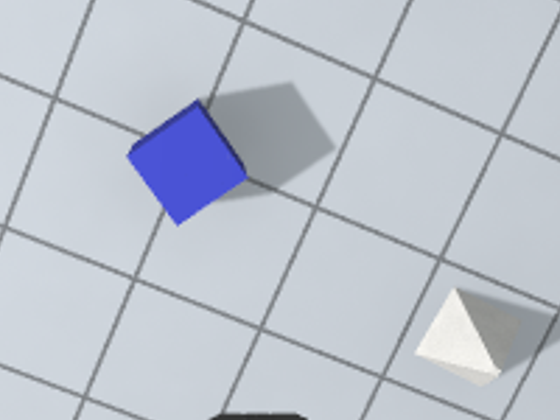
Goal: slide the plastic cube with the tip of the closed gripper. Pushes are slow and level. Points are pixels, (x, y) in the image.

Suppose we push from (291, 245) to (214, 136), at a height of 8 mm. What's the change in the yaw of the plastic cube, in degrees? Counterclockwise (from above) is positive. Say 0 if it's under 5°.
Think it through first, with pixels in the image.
In the image, it goes mostly up.
The center of mass is at (188, 160).
The push's line passes right of the center of mass.
Pushing up, right of the center of mass, turns it counterclockwise.
Answer: 35
